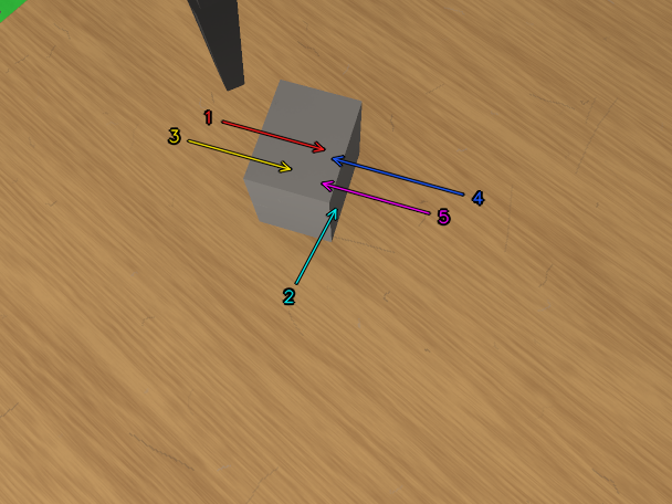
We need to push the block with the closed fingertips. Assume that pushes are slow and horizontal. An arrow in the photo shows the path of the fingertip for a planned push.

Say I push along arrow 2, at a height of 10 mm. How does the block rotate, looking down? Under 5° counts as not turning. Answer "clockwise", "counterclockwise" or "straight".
counterclockwise

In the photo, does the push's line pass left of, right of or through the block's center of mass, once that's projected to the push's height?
Right of it

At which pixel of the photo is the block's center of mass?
(307, 165)

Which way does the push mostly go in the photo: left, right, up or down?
up

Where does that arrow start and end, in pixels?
From (296, 283) to (335, 209)
